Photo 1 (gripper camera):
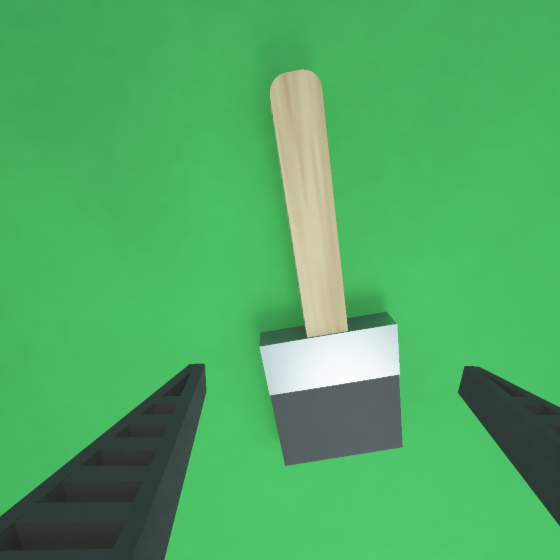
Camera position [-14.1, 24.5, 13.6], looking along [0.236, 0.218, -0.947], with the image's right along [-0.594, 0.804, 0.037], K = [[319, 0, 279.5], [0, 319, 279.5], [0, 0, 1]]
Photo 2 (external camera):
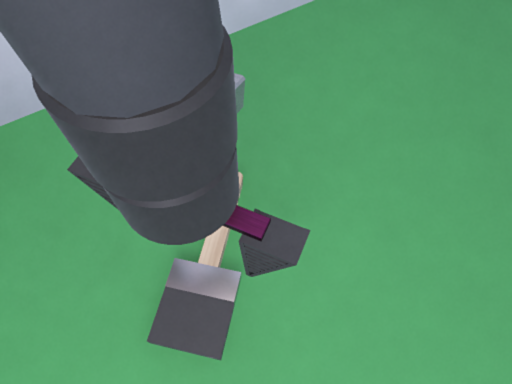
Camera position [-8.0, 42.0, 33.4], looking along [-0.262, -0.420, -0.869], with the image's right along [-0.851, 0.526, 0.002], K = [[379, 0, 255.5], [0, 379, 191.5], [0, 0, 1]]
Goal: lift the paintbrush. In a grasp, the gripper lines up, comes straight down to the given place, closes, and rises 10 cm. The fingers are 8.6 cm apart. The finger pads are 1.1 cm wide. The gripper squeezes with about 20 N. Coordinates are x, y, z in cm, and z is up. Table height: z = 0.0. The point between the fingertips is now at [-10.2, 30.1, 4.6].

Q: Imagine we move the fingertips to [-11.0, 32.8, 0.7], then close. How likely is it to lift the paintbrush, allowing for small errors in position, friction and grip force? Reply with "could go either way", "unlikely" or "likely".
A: unlikely

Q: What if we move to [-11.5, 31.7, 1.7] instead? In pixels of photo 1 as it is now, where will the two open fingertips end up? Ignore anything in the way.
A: [268, 331] and [469, 334]
